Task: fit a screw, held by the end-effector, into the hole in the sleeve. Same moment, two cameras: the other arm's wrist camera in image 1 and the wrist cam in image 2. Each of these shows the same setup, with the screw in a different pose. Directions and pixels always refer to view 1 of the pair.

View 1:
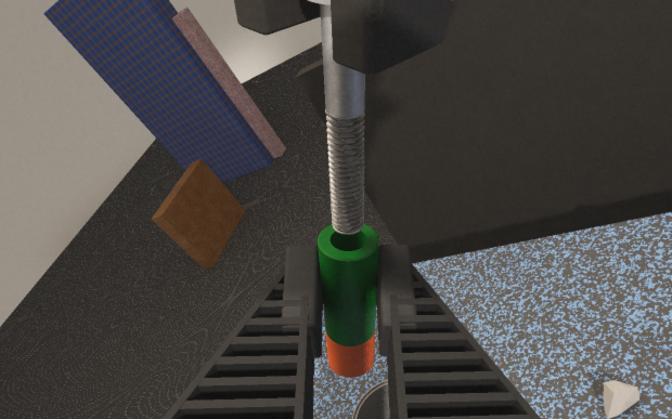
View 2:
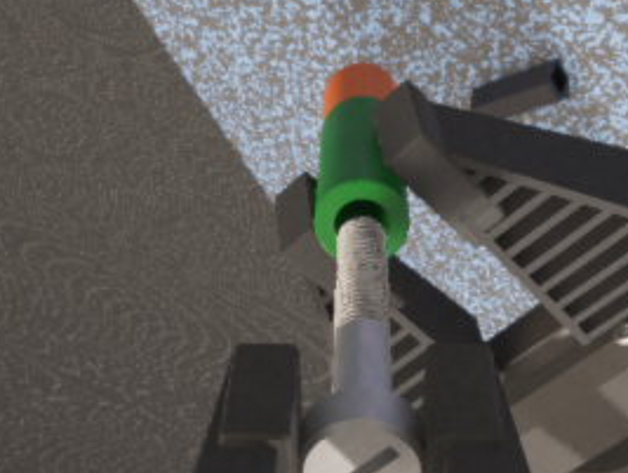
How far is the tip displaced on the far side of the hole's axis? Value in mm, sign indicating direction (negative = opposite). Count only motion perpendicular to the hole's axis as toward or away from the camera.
0.0
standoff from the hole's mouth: 4.4 mm

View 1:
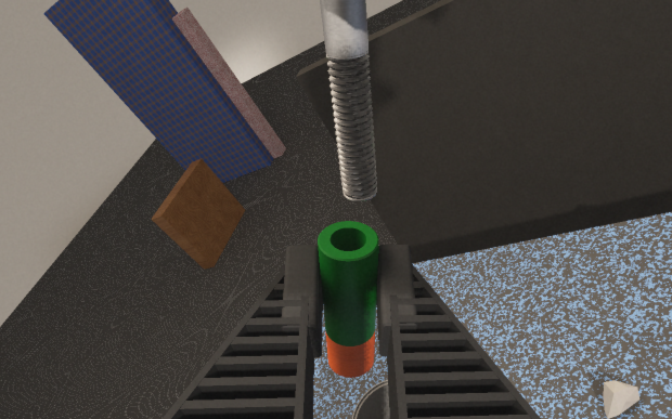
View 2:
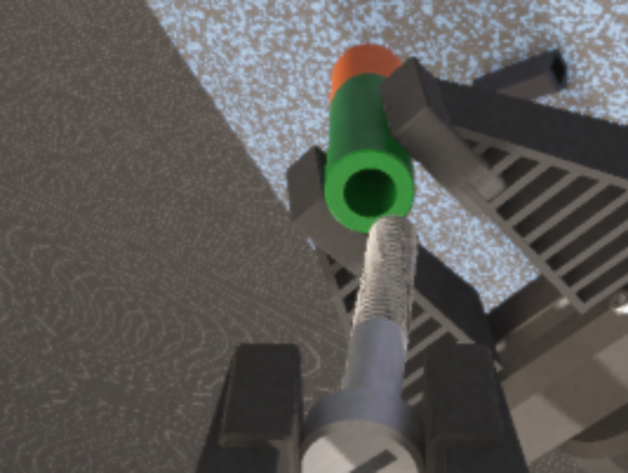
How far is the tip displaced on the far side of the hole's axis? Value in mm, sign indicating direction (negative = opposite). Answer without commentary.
-2.3
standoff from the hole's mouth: 15.3 mm

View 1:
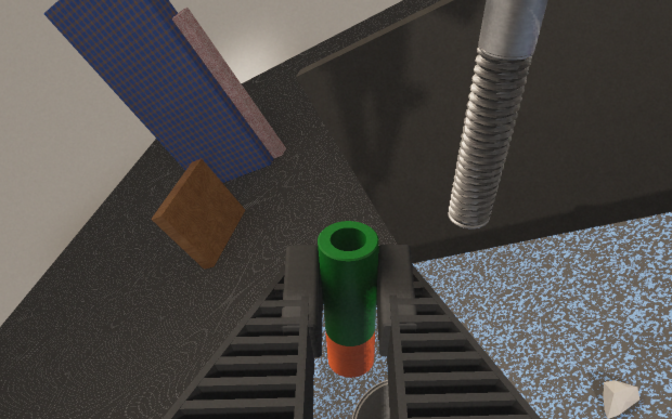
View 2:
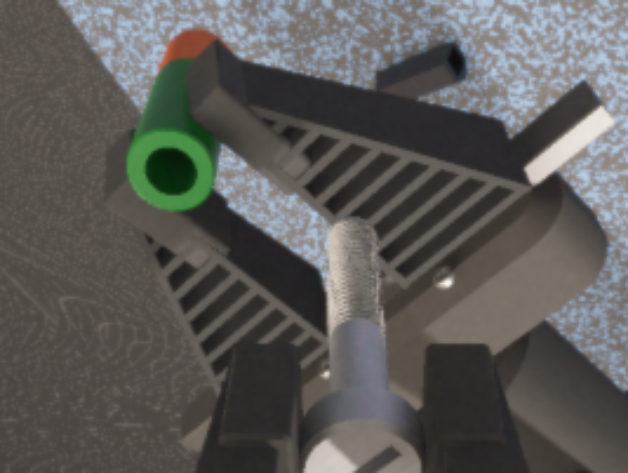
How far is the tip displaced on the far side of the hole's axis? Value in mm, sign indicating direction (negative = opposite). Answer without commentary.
-18.8
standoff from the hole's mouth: 23.4 mm

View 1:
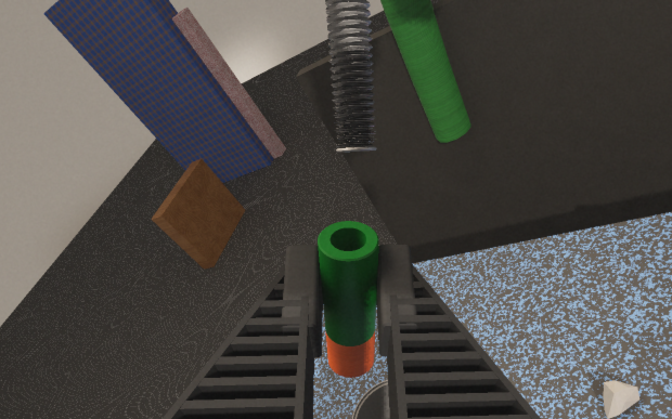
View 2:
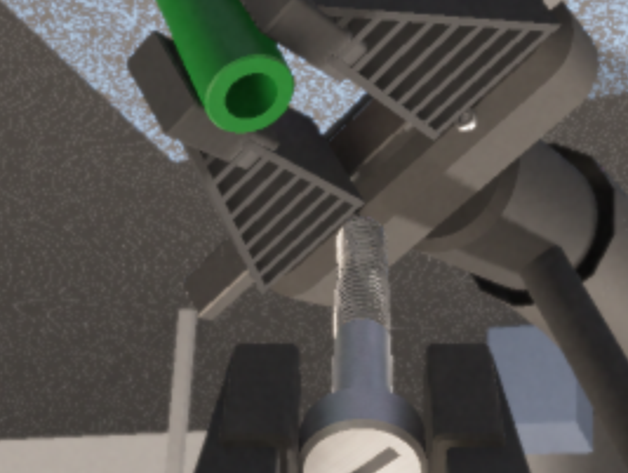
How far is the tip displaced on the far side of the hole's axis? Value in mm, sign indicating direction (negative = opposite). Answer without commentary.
-9.8
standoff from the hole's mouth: 29.7 mm

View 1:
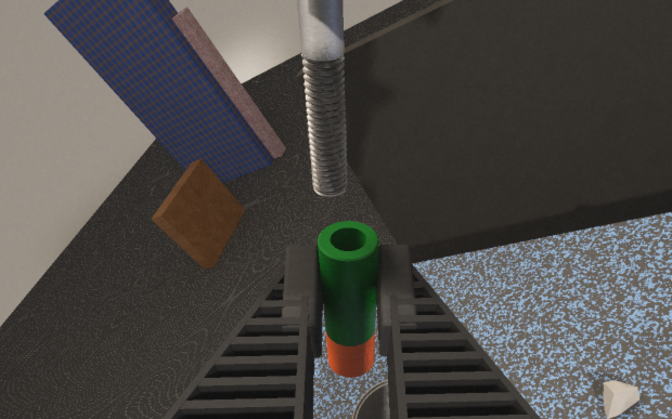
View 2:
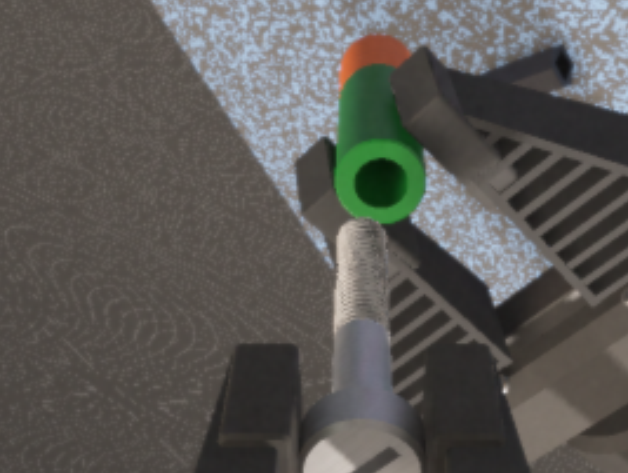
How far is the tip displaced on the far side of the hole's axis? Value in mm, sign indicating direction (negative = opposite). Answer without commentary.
0.7
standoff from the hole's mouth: 14.6 mm

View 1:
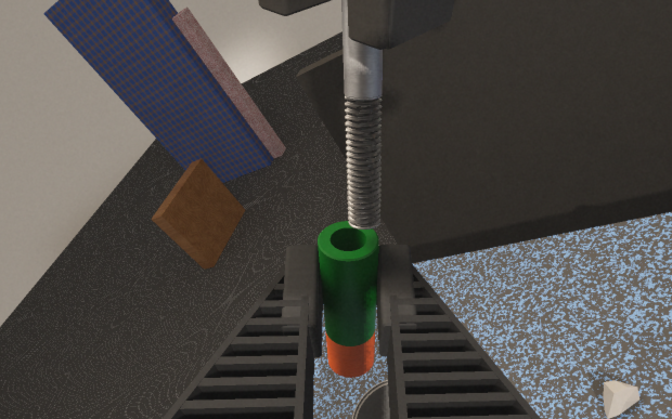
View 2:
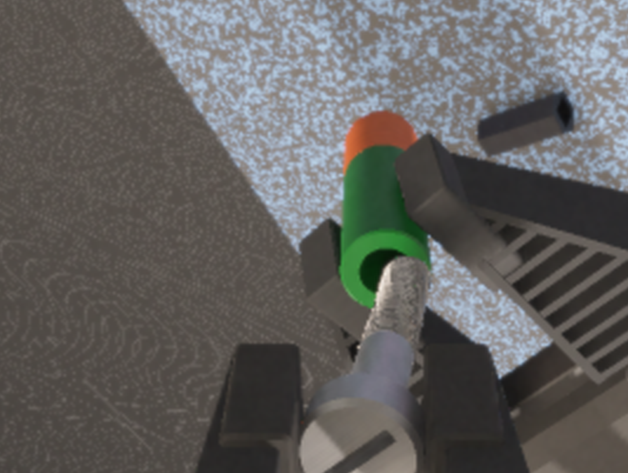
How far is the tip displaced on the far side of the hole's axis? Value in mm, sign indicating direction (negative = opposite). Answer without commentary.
-0.6
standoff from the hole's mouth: 5.6 mm
